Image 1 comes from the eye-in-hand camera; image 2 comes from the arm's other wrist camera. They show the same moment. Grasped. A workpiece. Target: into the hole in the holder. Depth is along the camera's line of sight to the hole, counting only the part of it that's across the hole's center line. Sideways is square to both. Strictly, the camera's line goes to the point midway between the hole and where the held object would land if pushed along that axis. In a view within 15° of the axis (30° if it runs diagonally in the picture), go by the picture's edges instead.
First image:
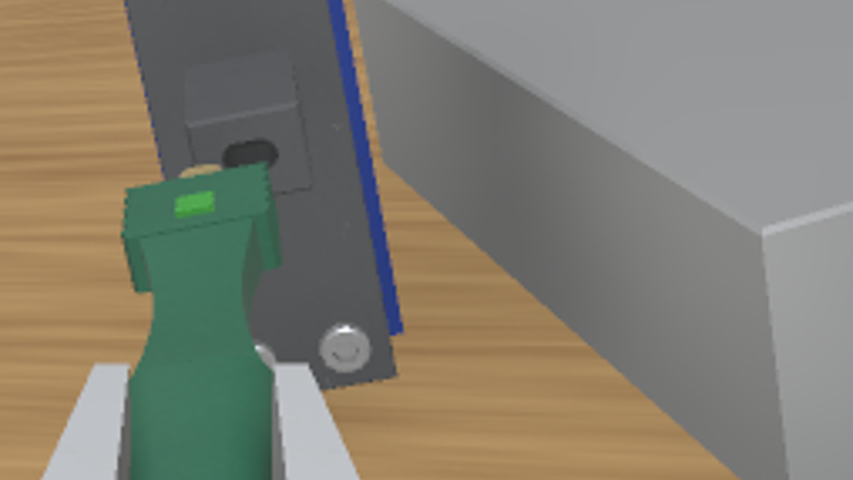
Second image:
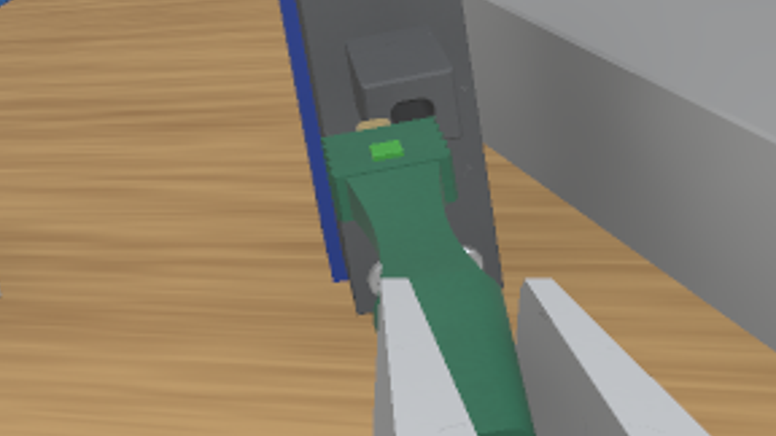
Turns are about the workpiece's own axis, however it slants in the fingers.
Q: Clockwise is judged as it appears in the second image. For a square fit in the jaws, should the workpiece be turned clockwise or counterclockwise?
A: clockwise
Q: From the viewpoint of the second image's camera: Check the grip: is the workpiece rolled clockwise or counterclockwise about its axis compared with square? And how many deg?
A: 11.7° counterclockwise
